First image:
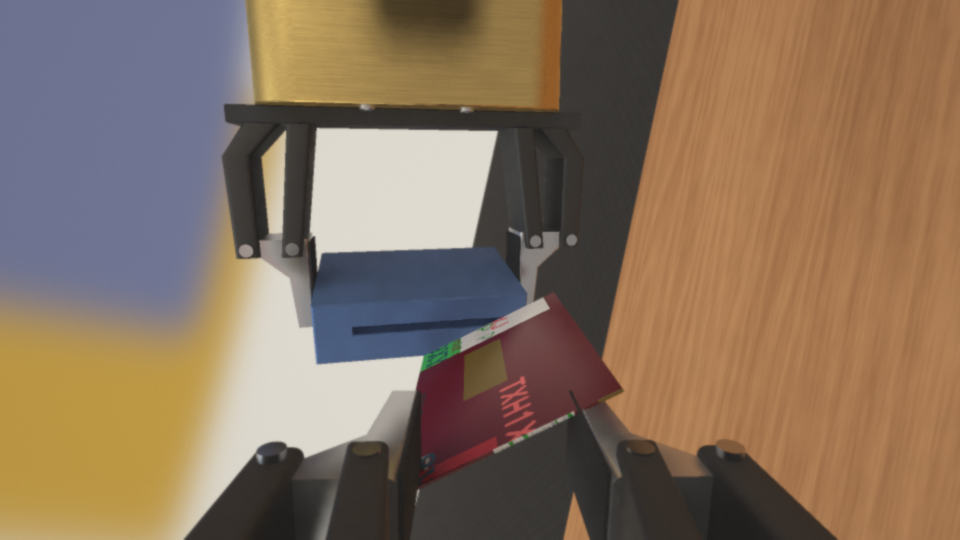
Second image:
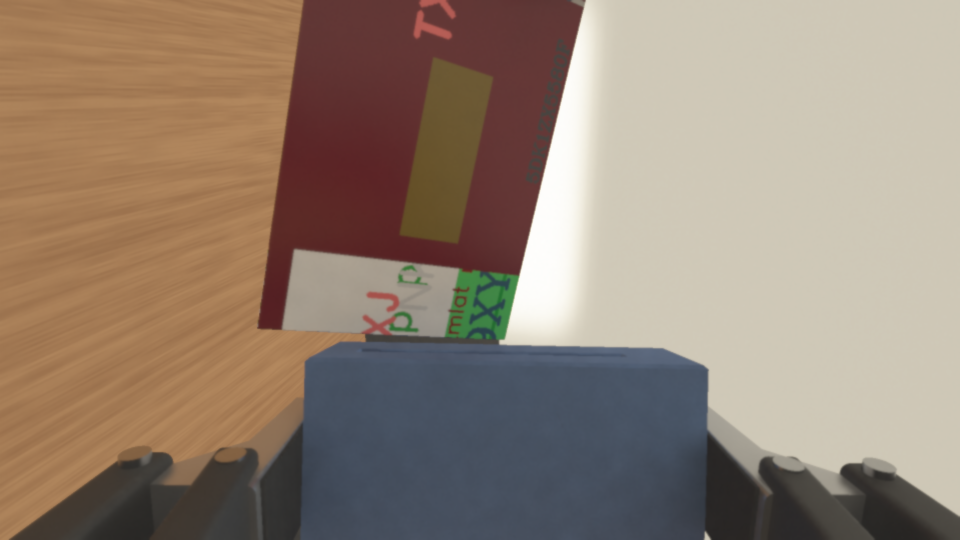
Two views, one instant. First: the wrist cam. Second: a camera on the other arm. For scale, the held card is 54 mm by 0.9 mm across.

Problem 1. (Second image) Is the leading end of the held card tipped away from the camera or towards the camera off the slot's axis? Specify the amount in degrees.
Away, 12 deg
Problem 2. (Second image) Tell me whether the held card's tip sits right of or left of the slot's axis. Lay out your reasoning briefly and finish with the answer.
Leading end at (395, 334), slot at (492, 352)
Gap along the axis ≈ 3.4 mm
Pushed straight in, it lands at (394, 350)
Its miss has a component of 97.7 px left
Scale that way ≈ 4.71 px/mm
Offset = 97.7 / 4.71 = 20.7 mm
So: Left
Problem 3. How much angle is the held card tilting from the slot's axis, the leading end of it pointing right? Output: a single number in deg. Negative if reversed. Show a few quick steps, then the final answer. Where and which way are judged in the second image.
Leading end at (395, 334)
50 mm back along its center line: (442, 93)
If it were straight, that would be at (400, 99)
The difference has a component of 44.3 px right
At about 4.97 px/mm, that's 44.3 / 4.97 = 8.9 mm
Its back end leans asin(8.9 / 50) = 10° that way, so its leading end points left
So: -10
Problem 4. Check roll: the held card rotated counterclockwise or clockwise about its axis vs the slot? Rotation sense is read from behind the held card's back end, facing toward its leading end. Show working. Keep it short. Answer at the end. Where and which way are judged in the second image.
Across its leading end, its midline runs from (264, 328) to (498, 339)
Matched to the slot, that would run from (275, 309) to (512, 359)
So it's rolled about 27° counterclockwise
So: Counterclockwise
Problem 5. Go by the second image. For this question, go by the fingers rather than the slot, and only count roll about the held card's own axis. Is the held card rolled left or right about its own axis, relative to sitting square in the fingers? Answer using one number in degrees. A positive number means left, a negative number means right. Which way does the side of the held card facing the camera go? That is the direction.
-27
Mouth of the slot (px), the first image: (431, 326)
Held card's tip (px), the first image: (488, 325)
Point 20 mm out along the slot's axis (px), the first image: (439, 353)
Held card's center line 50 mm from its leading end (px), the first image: (495, 378)
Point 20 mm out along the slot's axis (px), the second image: (494, 259)
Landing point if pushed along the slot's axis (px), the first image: (486, 321)
